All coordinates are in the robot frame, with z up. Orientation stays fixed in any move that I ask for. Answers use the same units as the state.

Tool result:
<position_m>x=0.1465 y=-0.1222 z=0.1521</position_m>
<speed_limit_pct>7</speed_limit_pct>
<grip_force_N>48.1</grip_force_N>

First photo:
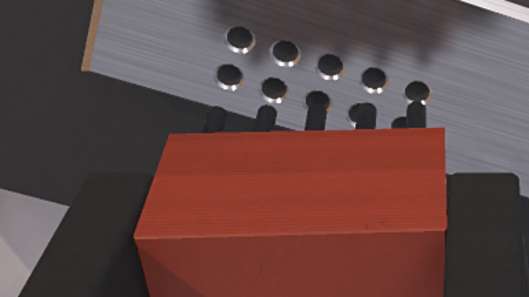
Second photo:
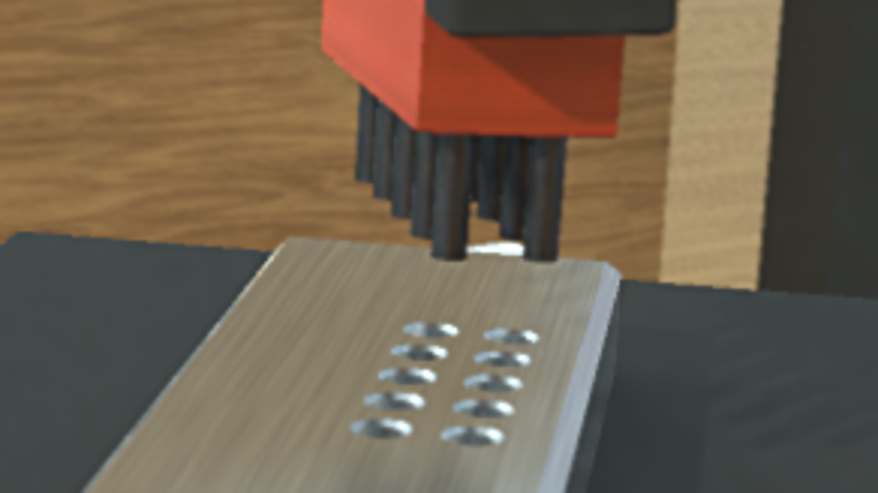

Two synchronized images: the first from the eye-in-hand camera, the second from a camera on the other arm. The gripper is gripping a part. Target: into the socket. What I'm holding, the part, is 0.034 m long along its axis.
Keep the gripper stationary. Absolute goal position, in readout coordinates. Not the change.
x=0.1465 y=-0.1222 z=0.1521
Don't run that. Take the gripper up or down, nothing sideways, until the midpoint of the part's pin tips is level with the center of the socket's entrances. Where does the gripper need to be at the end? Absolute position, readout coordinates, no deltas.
x=0.1465 y=-0.1222 z=0.1371
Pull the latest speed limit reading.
7%
